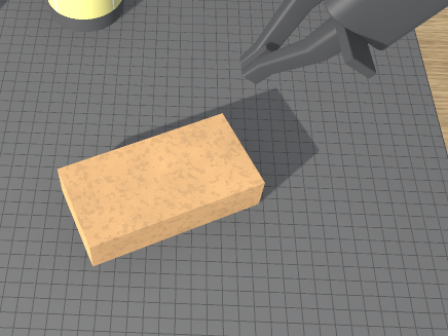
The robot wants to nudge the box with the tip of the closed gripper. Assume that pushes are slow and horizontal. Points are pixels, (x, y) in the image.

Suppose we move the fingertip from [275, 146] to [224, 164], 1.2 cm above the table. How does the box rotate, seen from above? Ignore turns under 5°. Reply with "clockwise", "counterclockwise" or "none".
none
